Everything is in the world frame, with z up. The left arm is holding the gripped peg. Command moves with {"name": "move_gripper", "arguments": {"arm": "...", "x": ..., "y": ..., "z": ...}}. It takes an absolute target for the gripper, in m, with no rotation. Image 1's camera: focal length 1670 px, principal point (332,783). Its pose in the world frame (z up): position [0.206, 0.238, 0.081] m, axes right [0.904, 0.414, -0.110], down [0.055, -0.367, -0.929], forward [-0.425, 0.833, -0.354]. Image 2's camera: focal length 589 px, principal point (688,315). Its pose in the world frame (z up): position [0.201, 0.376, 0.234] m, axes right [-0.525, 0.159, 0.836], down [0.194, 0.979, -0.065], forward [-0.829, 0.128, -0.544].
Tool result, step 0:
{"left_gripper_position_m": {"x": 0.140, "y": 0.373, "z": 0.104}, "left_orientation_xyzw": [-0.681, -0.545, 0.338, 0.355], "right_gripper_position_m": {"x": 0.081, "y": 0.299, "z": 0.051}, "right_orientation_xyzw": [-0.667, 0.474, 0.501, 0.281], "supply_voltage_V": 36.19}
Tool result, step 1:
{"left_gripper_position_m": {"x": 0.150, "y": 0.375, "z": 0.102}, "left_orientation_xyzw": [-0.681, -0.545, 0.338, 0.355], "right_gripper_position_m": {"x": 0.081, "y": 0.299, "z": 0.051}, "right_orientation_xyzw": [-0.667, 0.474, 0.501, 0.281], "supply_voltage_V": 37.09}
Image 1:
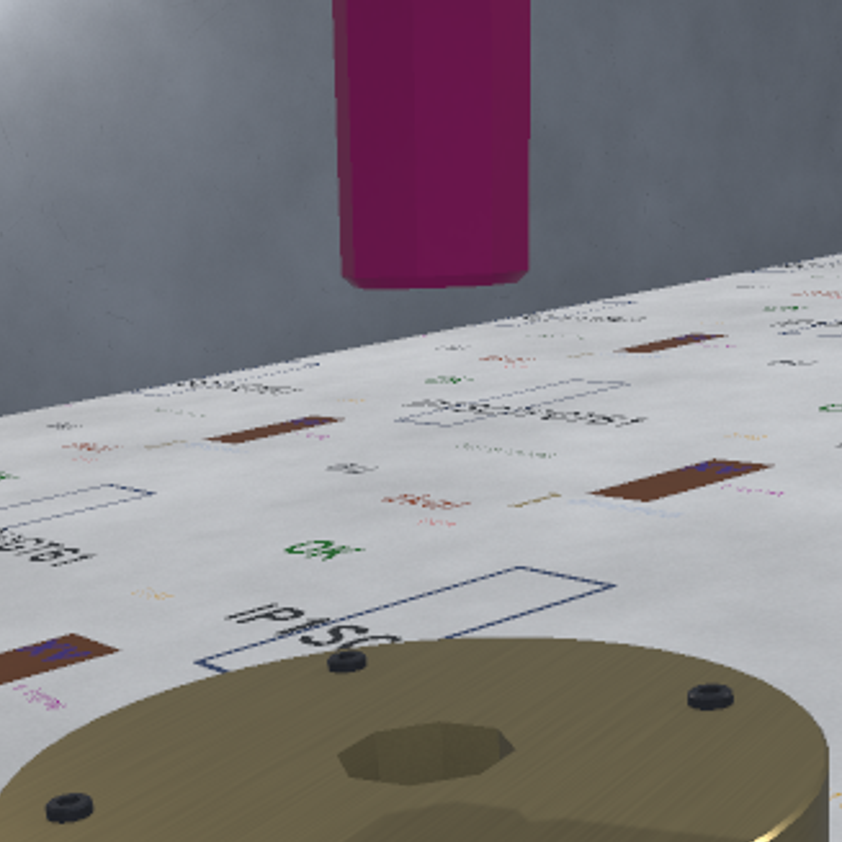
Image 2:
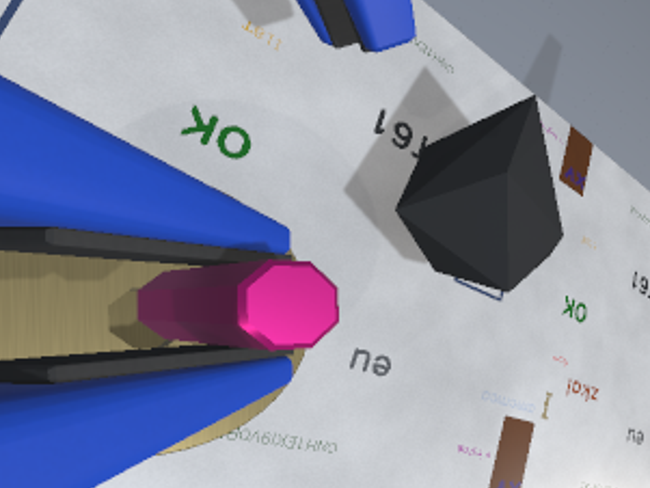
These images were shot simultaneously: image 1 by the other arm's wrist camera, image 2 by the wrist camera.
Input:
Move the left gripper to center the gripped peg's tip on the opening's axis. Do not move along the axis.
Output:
{"name": "move_gripper", "arguments": {"arm": "left", "x": 0.145, "y": 0.376, "z": 0.102}}

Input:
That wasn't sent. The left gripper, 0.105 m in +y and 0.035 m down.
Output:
{"name": "move_gripper", "arguments": {"arm": "left", "x": 0.150, "y": 0.480, "z": 0.067}}

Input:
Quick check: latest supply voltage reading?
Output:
37.09 V
